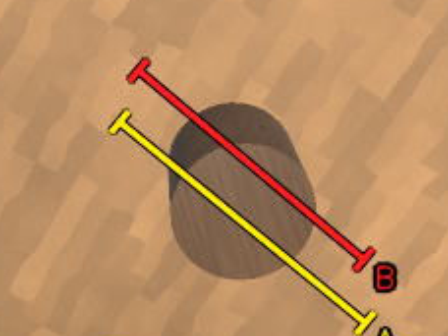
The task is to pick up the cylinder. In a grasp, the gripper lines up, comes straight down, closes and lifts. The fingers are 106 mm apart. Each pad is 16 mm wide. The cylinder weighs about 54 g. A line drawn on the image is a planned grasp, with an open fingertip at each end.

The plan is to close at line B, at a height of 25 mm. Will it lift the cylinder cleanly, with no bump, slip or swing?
Yes
